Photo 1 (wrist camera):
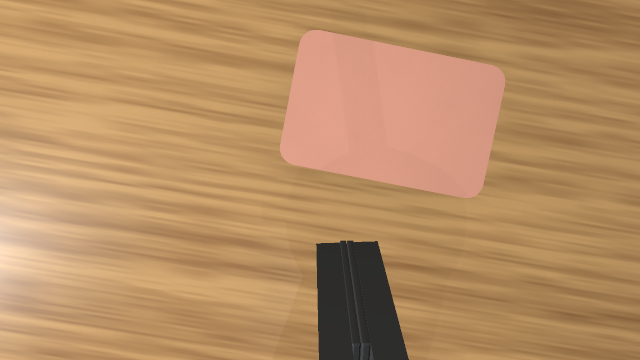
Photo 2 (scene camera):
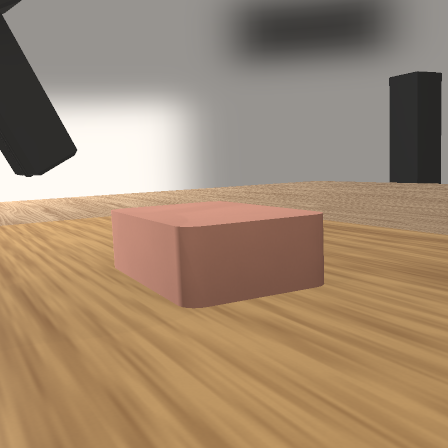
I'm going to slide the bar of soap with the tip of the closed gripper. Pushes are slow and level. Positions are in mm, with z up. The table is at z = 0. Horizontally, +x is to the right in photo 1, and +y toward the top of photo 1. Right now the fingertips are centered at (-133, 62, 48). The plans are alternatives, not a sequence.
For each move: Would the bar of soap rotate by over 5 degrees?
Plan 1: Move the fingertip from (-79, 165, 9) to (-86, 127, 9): Yes
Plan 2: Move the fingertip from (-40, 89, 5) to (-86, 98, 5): Yes
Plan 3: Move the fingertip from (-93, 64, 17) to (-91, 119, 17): Yes
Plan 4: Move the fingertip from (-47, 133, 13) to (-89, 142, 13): Yes
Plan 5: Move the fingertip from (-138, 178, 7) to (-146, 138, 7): Yes
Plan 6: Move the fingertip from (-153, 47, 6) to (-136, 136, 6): Yes
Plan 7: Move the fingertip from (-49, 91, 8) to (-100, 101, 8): Yes
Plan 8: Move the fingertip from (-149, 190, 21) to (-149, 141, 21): Yes
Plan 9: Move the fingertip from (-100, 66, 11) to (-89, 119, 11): Yes
